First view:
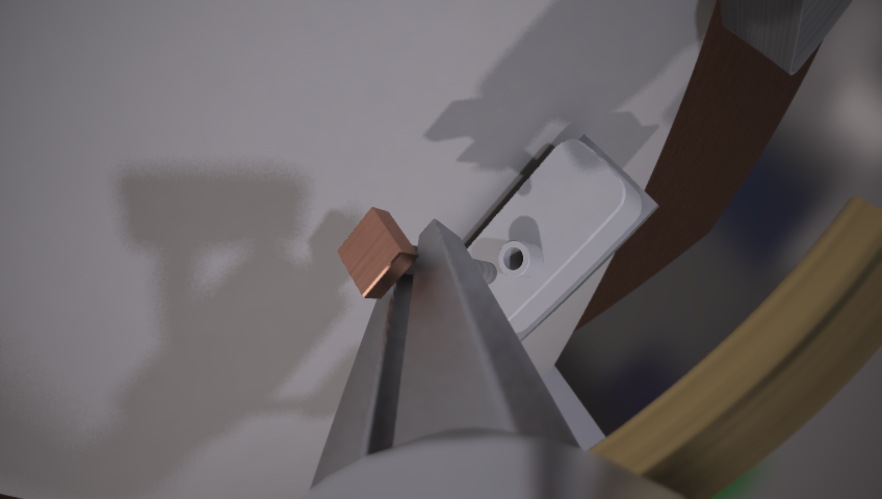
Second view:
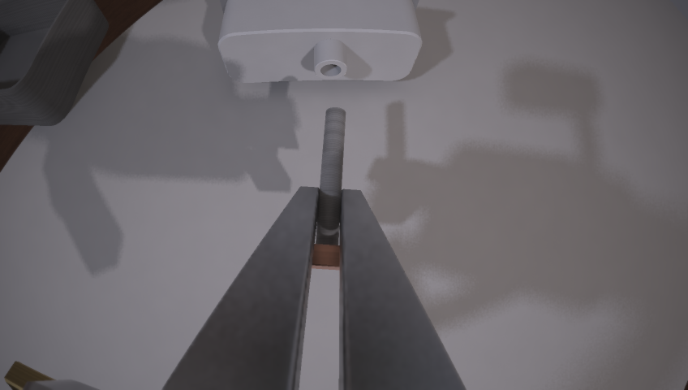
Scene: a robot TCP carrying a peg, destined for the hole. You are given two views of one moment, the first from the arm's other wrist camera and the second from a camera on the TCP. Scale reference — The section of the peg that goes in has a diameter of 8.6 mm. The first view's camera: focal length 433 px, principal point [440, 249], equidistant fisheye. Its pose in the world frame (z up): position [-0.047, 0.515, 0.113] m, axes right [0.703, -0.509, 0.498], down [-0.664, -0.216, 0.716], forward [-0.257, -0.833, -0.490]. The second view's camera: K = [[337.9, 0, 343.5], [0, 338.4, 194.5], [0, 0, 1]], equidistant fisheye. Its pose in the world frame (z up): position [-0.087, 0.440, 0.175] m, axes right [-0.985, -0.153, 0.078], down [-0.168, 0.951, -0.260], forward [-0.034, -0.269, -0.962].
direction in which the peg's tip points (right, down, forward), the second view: [0.05, -0.96, 0.29]

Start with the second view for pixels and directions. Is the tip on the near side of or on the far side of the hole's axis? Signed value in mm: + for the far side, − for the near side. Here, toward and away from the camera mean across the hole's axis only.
-9.2
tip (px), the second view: [335, 112]

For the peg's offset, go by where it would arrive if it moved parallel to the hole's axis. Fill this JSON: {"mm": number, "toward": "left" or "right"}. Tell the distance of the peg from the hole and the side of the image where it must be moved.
{"mm": 1.4, "toward": "left"}
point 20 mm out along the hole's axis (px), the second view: [332, 105]
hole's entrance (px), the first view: [513, 258]
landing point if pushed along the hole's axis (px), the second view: [333, 59]
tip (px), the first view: [487, 273]
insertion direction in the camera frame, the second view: [-0.05, -0.97, 0.26]

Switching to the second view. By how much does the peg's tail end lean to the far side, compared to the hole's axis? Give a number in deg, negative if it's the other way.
-2

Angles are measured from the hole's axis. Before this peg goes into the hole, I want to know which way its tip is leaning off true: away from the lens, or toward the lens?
Away from the lens
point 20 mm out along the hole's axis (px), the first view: [488, 255]
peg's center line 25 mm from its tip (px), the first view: [451, 266]
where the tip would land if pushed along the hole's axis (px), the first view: [524, 275]
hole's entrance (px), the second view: [330, 70]

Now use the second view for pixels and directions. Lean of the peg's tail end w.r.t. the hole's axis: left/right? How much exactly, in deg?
6° left
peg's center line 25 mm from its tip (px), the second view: [332, 166]

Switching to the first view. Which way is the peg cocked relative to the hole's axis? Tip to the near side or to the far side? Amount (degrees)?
5° to the far side

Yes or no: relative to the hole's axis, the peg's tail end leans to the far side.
no
